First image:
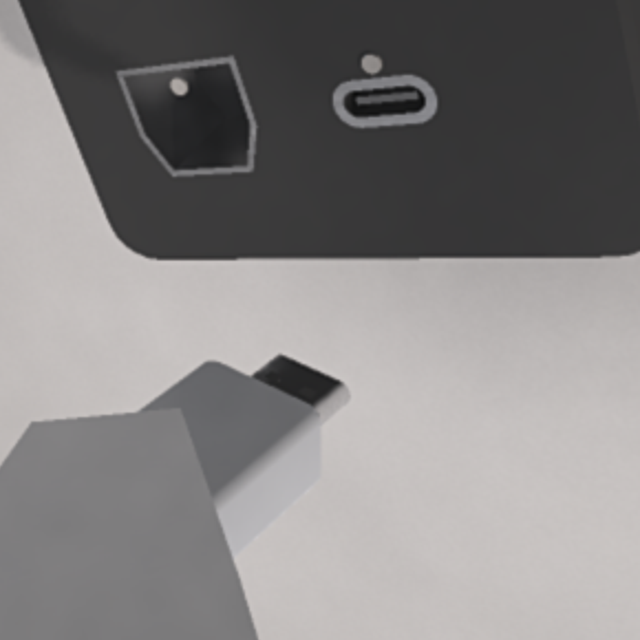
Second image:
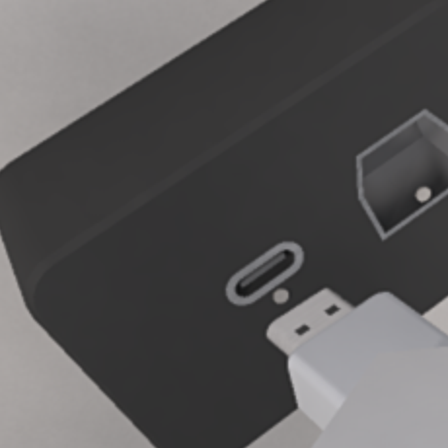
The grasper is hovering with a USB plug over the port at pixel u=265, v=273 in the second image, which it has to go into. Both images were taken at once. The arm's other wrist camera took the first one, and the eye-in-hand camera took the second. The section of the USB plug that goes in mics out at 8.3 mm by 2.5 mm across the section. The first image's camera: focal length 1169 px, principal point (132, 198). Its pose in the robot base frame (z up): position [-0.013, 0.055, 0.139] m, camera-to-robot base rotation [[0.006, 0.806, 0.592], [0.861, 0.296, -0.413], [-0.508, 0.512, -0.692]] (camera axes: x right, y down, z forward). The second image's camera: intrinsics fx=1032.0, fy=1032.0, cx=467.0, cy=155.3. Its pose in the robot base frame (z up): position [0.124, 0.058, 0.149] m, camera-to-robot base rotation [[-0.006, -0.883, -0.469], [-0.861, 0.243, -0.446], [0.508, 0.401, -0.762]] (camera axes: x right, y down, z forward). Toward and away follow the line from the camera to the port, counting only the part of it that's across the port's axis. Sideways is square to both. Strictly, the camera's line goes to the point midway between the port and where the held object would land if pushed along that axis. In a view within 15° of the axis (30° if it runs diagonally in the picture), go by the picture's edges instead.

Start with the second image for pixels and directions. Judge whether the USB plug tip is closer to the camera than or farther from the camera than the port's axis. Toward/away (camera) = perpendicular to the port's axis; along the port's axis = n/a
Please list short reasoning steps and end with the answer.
The second image: leading end at (299, 312), port at (265, 273)
The first image: leading end at (313, 377), port at (383, 101)
Let g be the gap along the axis, d the offset away from the second image's camera, and s the offset to the right in the second image
s ≈ 0.5 mm
In the second image it looks 5.3 mm out along the axis: 0.61 g + 0.8 d = 5.3
In the first image it looks 23.0 mm out along the axis: 0.57 g - 0.53 d + 0.63 s = 23.0
Solving: g = 26.9 mm, d = -13.9 mm
Answer: closer

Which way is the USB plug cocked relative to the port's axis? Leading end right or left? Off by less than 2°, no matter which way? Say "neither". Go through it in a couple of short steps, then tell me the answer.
Leading end at (299, 312)
10 mm back along its center line: (361, 363)
If it were straight, that would be at (340, 368)
The difference has a component of 19.7 px right
At about 10.83 px/mm, that's 19.7 / 10.83 = 1.8 mm
Its back end leans asin(1.8 / 10) = 10° that way, so its leading end points left
Answer: left

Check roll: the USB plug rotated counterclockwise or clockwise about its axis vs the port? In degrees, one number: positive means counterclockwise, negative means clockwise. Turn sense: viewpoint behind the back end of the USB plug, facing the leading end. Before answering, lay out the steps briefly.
Across its leading end, its midline runs from (266, 334) to (331, 291)
Matched to the port, that would run from (269, 341) to (329, 285)
So it's rolled about 15° clockwise
Answer: -15

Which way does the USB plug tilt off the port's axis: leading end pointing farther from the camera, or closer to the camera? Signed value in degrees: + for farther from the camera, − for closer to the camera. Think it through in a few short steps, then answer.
If it were straight, the USB plug would be seen about 40° from end-on
It's seen about 49° from end-on
Its back end leans 49 - 40 = 9° farther from the camera, so its leading end points closer to the camera
Answer: -9
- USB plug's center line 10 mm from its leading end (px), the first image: (242, 434)
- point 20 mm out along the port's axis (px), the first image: (302, 204)
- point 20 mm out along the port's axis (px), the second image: (328, 358)
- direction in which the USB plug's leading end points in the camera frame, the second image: [-0.69, -0.38, 0.62]
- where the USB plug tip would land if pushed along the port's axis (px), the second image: (214, 197)
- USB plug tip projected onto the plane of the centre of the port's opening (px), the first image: (415, 219)

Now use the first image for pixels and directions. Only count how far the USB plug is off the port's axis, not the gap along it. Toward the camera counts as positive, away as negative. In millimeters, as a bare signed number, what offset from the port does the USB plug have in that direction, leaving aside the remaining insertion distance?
-10.0

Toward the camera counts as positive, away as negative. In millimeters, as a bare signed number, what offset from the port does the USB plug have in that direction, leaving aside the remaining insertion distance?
-10.0
